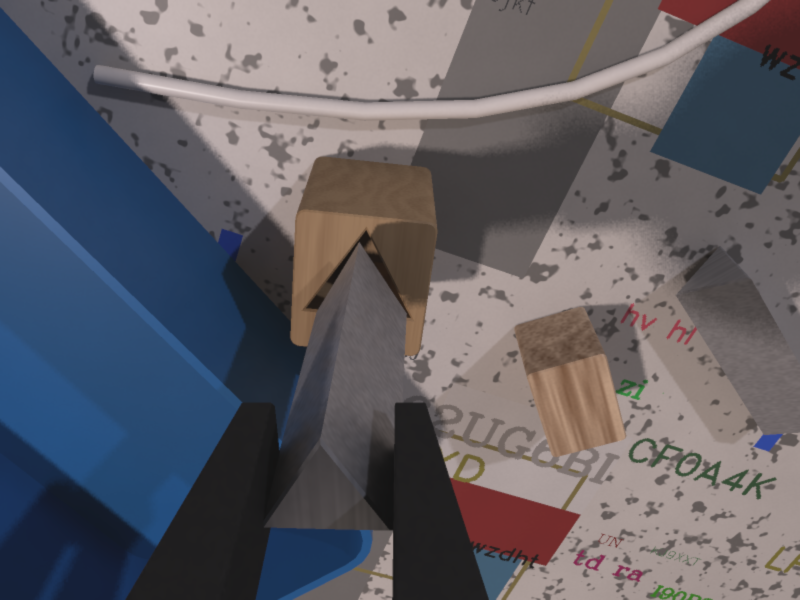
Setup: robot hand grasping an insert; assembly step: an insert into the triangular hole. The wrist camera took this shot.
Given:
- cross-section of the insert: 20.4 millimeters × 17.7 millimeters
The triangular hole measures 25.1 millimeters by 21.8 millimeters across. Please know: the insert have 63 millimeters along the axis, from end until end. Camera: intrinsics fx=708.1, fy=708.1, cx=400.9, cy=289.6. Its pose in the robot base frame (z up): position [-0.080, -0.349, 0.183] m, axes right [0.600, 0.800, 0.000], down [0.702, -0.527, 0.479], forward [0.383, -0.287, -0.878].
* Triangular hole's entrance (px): [360, 287]
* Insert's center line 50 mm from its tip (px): [335, 441]
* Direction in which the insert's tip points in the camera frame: [0.03, -0.49, 0.87]
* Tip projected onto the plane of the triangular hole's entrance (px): [362, 274]
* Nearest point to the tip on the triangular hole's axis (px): [359, 302]

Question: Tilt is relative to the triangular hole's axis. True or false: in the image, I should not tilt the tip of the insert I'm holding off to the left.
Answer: False

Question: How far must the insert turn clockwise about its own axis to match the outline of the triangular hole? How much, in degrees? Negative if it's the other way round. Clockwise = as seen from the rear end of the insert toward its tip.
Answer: +6

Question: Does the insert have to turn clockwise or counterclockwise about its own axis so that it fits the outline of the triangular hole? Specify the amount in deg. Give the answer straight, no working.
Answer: Clockwise, 6°

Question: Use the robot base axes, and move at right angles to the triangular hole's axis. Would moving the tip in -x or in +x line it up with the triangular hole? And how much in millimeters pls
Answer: +x, 2.5 mm

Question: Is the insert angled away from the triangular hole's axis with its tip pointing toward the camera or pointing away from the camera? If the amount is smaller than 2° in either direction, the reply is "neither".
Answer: neither

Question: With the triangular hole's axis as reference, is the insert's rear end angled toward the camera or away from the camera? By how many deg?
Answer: Away, 1°

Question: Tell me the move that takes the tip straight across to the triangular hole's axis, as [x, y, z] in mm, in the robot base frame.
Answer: [2.5, -2.4, 0.0]

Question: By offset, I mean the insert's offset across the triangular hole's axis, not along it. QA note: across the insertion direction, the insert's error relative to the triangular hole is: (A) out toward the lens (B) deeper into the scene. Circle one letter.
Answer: A

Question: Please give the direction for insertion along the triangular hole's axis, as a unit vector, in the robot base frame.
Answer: [0.00, 0.00, -1.00]

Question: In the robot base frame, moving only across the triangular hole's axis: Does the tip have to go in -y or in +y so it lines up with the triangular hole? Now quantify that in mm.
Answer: -y, 2.4 mm
